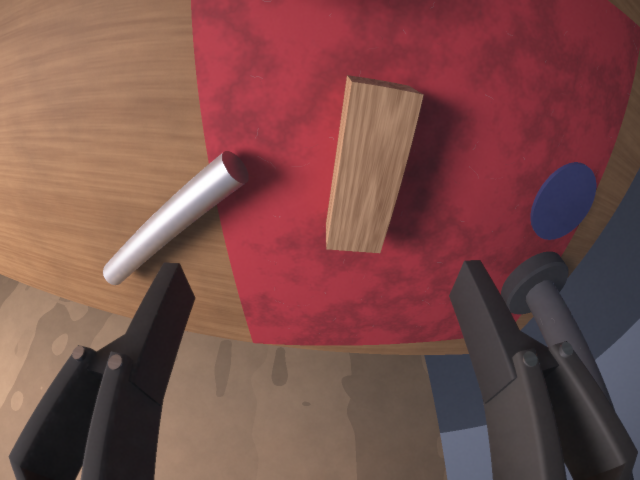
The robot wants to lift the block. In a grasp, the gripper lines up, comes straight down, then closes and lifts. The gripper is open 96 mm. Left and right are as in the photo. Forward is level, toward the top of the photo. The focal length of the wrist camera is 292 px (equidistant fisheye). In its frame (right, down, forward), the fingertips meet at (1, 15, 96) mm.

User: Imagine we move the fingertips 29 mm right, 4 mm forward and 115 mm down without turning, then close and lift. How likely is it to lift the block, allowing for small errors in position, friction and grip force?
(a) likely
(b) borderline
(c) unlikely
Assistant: a

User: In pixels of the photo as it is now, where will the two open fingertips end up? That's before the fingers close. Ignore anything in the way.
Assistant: (292, 145) and (434, 148)

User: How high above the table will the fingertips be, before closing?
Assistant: 7 mm

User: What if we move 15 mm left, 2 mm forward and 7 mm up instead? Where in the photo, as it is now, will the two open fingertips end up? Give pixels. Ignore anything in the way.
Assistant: (145, 289) and (424, 291)

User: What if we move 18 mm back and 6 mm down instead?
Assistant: (205, 301) and (438, 300)

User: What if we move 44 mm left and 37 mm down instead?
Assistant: (136, 222) and (331, 217)

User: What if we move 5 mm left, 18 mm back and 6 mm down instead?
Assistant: (194, 299) and (426, 298)

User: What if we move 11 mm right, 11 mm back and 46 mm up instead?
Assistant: (194, 421) and (509, 406)

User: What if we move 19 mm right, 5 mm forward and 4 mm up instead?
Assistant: (230, 282) and (507, 275)

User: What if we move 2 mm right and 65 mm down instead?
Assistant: (232, 189) and (415, 188)

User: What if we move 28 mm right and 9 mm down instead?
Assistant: (267, 266) and (507, 260)
